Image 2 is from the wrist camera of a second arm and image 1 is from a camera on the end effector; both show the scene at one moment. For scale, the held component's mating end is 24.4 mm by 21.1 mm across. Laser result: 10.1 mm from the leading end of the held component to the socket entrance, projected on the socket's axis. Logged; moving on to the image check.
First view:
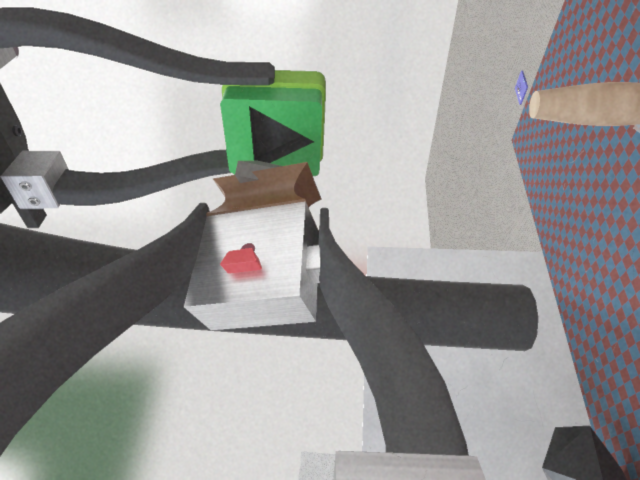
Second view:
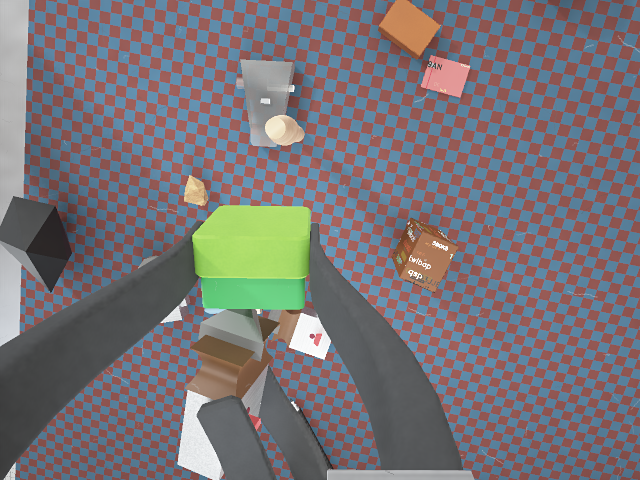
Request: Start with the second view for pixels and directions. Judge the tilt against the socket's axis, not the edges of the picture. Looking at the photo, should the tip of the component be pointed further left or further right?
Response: It should be pointed further left.

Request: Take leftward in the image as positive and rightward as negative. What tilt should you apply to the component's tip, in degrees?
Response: 10.8°

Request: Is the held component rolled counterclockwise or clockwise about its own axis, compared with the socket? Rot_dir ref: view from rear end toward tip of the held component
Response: counterclockwise
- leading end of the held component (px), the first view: (271, 169)
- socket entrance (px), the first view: (273, 140)
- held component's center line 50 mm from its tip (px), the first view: (254, 288)
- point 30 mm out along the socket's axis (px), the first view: (265, 188)
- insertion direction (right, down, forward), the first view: [0.00, -0.69, 0.72]
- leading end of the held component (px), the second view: (243, 310)
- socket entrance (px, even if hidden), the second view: (259, 284)
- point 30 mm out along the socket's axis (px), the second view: (261, 358)
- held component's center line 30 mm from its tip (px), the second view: (231, 380)
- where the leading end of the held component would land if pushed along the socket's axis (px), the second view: (242, 284)
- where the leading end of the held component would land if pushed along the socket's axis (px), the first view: (273, 154)
